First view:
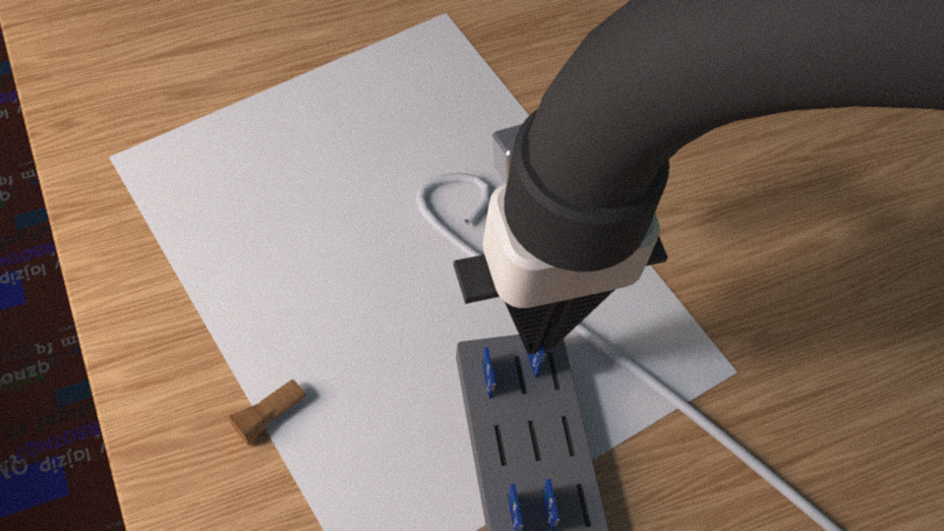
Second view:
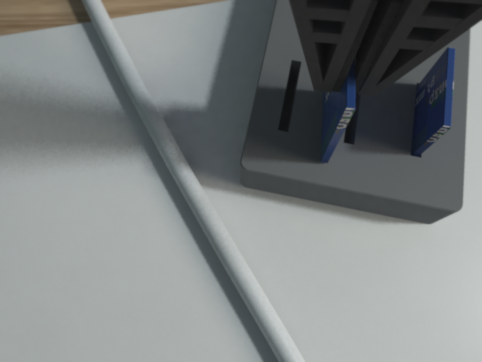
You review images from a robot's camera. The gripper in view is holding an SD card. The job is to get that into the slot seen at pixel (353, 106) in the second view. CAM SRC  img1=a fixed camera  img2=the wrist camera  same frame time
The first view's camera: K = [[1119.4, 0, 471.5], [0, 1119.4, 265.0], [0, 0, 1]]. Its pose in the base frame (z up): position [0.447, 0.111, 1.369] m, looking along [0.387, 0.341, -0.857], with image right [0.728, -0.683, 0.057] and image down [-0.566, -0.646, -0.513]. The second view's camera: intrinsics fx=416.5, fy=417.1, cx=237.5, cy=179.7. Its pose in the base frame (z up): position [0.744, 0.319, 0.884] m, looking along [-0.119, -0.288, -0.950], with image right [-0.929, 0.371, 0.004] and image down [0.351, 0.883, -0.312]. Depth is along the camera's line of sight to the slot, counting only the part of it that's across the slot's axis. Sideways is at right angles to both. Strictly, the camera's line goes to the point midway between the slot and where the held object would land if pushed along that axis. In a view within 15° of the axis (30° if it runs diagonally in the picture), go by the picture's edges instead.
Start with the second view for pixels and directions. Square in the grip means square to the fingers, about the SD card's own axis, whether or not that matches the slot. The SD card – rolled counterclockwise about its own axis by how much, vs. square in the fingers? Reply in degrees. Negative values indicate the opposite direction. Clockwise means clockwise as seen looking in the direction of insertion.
0
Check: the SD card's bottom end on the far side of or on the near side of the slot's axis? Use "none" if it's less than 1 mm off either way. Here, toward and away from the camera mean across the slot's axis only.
near side
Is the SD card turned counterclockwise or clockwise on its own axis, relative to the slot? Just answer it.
counterclockwise
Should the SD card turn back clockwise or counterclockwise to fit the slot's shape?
clockwise
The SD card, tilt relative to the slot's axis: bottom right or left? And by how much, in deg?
right, 1 degree
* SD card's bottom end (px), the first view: (530, 360)
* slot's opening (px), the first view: (520, 374)
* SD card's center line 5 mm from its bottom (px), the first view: (531, 356)
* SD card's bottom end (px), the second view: (325, 126)
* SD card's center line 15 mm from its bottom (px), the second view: (335, 100)
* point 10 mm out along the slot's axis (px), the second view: (363, 90)
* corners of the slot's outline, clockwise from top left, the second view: (353, 71), (363, 73), (354, 144), (343, 142)
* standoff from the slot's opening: 0.4 mm
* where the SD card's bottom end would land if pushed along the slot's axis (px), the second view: (324, 126)
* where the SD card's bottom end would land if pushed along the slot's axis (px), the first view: (530, 360)
